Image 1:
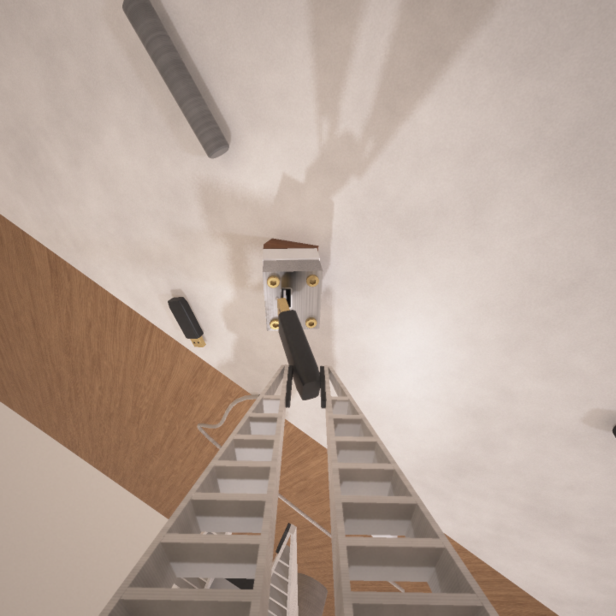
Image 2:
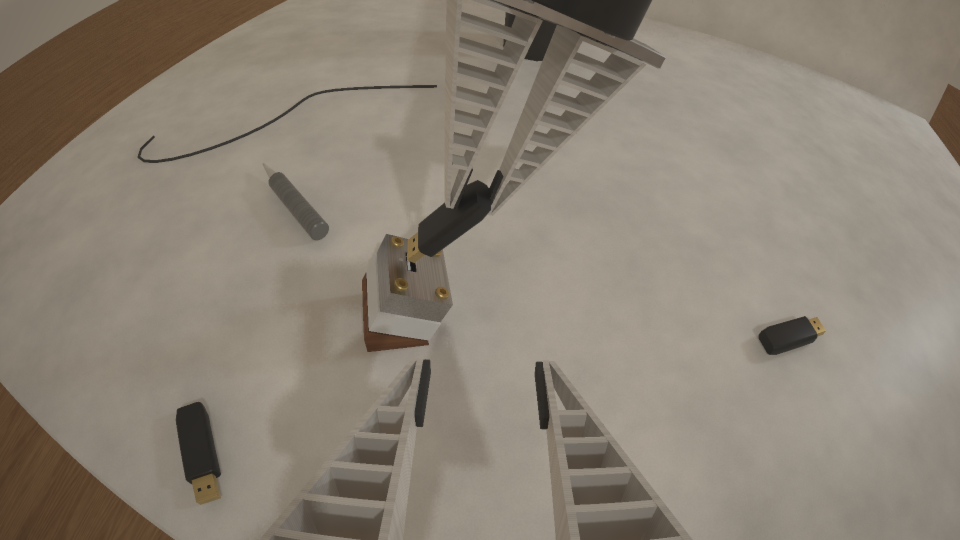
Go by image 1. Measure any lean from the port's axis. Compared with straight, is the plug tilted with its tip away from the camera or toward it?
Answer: It's tilted with its tip toward the camera.
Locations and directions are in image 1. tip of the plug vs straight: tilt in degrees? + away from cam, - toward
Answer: -12°
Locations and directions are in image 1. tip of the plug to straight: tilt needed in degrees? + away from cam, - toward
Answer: +12°
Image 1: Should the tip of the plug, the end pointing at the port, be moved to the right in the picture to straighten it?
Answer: Yes
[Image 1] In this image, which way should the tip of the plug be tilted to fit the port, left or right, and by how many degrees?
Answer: Right, 12 degrees
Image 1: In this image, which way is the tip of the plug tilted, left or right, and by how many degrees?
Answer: Left, 12 degrees
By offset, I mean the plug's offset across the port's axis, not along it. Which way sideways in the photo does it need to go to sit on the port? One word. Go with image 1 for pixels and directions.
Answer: right
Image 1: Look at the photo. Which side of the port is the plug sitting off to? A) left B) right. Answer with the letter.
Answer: A
